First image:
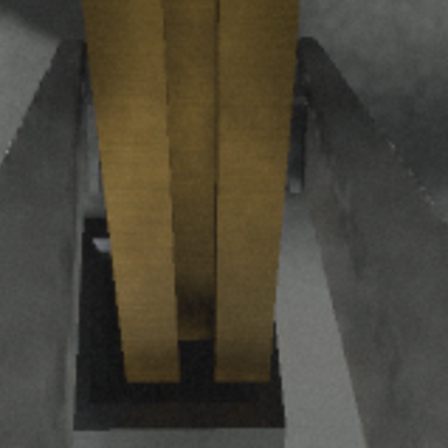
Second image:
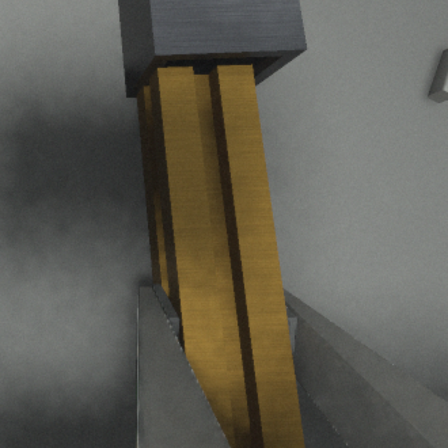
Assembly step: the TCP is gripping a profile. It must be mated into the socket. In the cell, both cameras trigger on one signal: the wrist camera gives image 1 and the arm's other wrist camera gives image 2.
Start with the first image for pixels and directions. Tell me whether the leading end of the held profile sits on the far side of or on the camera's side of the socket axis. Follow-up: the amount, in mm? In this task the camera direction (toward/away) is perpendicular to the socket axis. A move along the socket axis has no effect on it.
Far side, 0.7 mm

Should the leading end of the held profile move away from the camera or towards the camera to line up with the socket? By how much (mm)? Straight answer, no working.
Towards, 0.7 mm

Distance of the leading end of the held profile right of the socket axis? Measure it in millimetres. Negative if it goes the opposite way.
3.5
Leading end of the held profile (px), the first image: (194, 308)
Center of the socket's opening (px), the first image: (171, 315)
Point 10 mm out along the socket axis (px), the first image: (169, 284)
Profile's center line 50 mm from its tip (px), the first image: (191, 120)
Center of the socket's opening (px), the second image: (206, 76)
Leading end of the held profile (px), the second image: (189, 81)
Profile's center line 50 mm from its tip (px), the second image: (215, 311)
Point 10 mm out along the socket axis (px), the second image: (211, 119)
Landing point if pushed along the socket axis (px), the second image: (189, 78)
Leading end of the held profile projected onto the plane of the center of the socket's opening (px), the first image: (194, 310)
